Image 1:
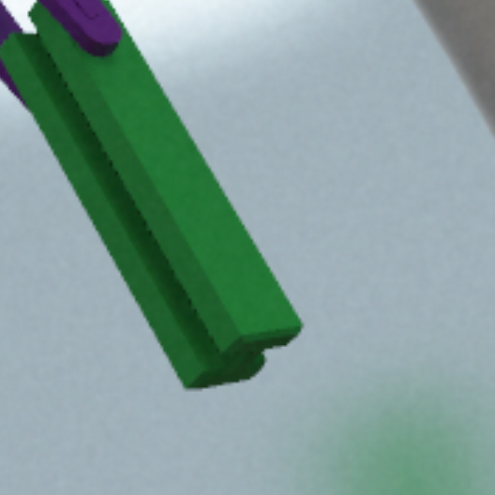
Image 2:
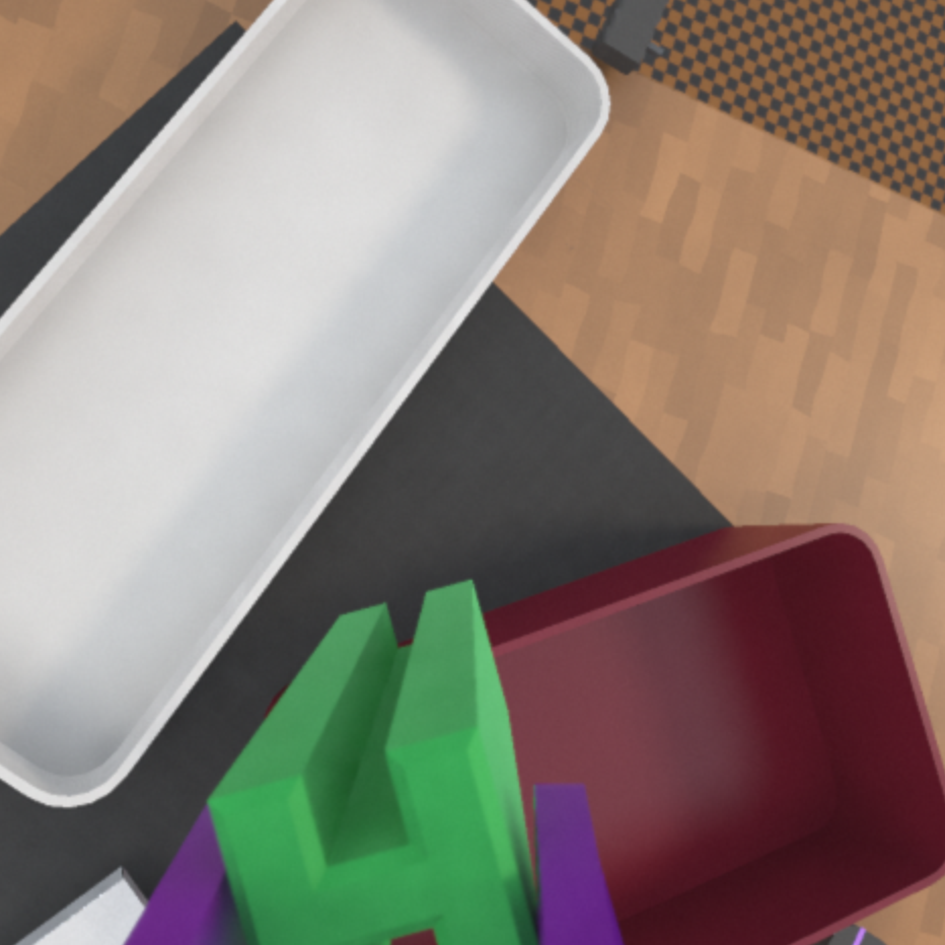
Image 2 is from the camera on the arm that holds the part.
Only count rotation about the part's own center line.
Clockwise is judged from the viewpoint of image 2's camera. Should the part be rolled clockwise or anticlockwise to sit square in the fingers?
clockwise

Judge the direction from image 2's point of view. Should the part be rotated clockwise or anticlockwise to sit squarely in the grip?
clockwise

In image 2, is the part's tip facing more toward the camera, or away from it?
away

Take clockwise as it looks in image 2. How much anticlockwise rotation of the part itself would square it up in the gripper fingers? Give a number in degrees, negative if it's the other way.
-14
